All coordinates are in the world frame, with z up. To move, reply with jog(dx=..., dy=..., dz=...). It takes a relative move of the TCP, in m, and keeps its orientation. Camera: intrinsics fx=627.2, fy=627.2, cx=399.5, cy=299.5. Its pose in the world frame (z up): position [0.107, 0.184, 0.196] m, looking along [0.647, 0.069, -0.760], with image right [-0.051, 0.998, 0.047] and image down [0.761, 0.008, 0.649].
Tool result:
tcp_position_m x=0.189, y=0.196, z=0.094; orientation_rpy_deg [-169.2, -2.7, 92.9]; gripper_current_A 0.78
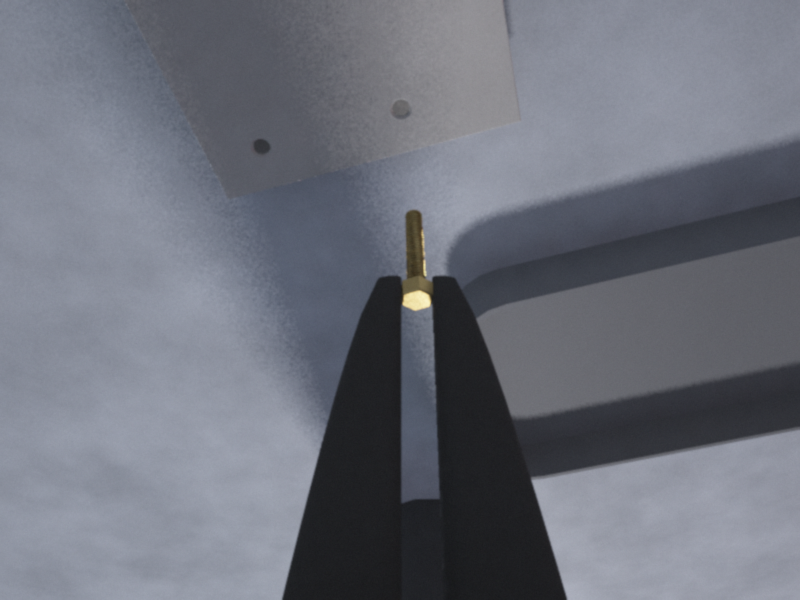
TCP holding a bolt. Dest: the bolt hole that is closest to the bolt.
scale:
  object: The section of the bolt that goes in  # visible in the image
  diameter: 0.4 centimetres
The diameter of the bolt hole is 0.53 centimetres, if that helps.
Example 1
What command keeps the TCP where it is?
jog(dx=0.000, dy=0.000, dz=0.000)
